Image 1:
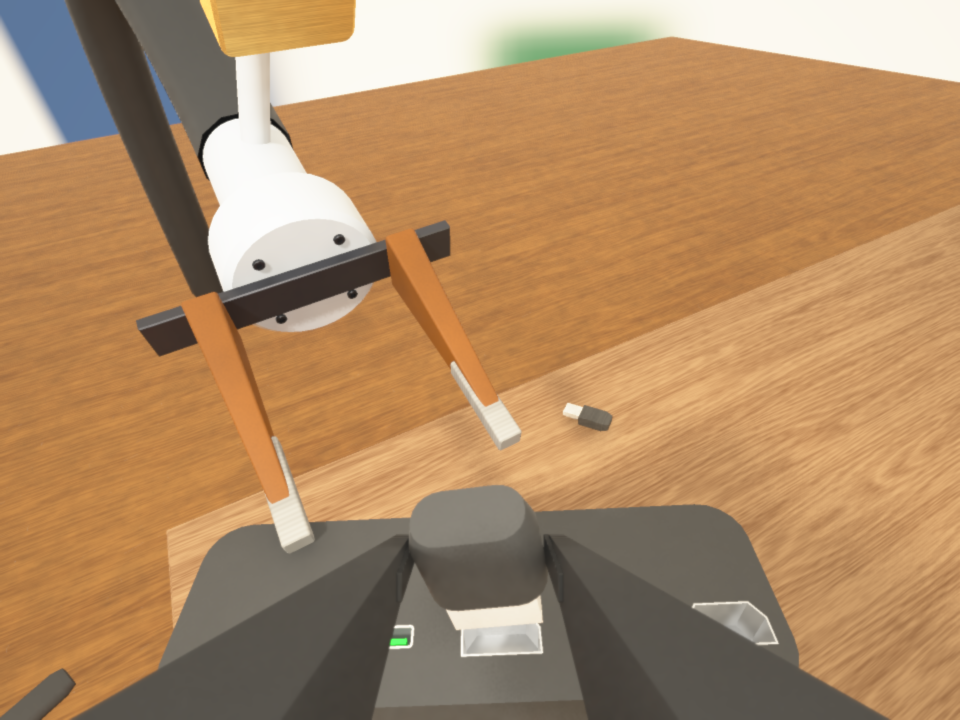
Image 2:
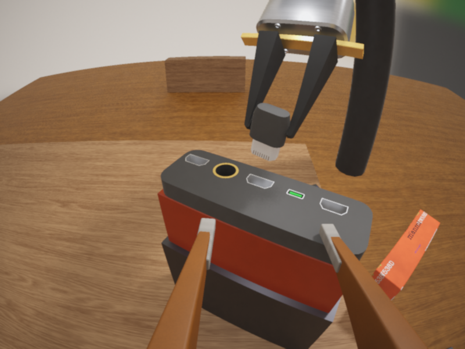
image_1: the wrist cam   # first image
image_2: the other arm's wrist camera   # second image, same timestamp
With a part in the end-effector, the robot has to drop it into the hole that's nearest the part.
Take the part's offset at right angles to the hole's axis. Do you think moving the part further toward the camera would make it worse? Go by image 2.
No
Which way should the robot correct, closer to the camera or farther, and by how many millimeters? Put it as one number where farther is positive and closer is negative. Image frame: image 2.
-3.5 mm
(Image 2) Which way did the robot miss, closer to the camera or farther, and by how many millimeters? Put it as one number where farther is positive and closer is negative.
+3.5 mm
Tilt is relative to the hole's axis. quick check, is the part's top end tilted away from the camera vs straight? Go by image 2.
no
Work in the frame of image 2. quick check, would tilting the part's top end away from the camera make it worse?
no
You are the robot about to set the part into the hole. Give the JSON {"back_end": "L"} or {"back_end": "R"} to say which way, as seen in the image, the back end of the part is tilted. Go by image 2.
{"back_end": "R"}
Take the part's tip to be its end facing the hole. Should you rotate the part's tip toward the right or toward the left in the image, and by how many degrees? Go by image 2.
Toward the right, 7.1°
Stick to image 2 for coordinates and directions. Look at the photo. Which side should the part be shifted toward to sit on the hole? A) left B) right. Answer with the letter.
A
